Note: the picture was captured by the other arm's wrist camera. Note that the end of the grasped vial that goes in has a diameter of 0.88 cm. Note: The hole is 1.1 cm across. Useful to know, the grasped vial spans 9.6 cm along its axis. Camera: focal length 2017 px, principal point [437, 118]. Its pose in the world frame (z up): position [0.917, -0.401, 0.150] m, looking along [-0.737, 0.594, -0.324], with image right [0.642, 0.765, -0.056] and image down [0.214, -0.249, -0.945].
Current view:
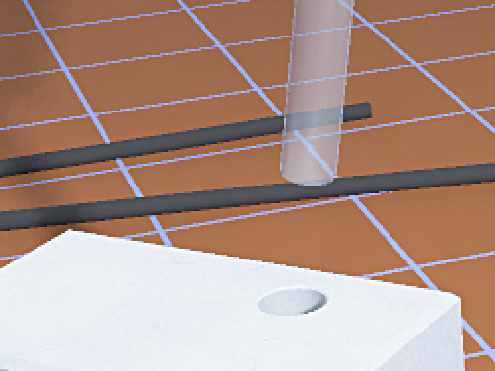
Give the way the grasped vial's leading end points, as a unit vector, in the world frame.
[-0.13, -0.11, -0.99]
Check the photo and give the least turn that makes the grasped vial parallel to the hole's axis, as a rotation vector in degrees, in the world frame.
[6, -7, 0]
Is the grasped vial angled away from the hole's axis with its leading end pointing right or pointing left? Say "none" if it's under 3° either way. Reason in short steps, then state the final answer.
Leading end at [307, 175]
20 mm back along its center line: [319, 54]
If it were straight, that would be at [297, 52]
The difference has a component of 21.3 px right
At about 6.57 px/mm, that's 21.3 / 6.57 = 3.2 mm
Its upper end leans asin(3.2 / 20) = 9° that way, so its leading end points left
So: left
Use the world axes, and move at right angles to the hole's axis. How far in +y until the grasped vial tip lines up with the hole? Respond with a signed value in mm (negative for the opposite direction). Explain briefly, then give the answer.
Move right ≈ -4.1 mm, along [0.57, 0.82, 0.00]
Move away from the camera ≈ -0.4 mm, along [-0.82, 0.57, 0.00]
y: -4.1 × 0.82 + -0.4 × 0.57 = -3.6 mm
So: -3.6
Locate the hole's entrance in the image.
[292, 300]
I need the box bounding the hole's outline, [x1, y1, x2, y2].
[258, 286, 326, 314]
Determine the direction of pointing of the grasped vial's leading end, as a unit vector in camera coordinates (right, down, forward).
[-0.11, 0.93, 0.35]
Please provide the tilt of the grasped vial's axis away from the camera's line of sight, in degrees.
68
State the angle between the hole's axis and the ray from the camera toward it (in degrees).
66
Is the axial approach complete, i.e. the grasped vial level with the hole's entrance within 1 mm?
no
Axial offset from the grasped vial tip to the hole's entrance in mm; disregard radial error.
20.6 mm
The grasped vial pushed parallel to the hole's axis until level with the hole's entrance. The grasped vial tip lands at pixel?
[317, 297]
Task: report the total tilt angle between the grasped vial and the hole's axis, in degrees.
10
